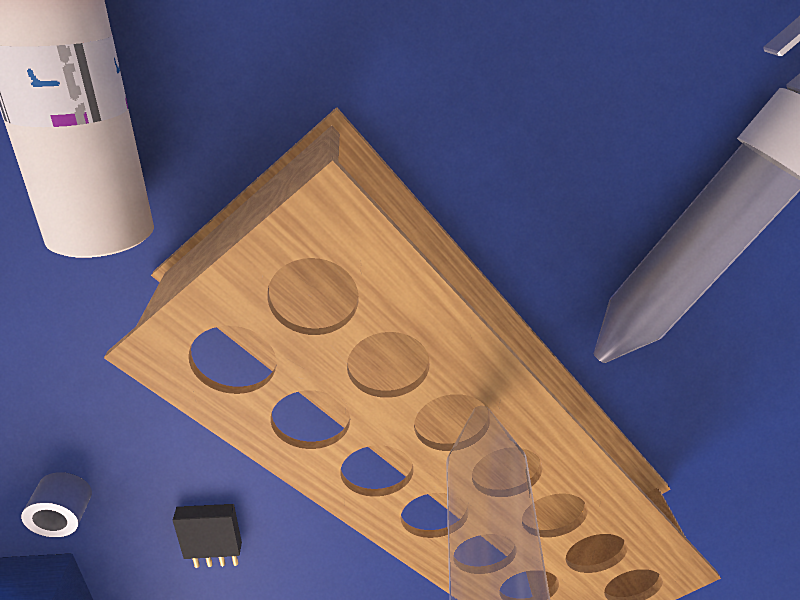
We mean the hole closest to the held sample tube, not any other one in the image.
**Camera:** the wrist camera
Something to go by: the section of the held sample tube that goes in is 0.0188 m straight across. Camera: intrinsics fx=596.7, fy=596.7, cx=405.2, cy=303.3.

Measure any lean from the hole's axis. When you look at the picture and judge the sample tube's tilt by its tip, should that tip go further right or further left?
The tip should go further left.

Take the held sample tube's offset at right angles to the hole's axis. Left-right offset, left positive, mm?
-8.0 mm

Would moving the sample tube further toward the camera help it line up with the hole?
No

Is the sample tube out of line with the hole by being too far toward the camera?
Yes

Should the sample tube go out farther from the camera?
Yes
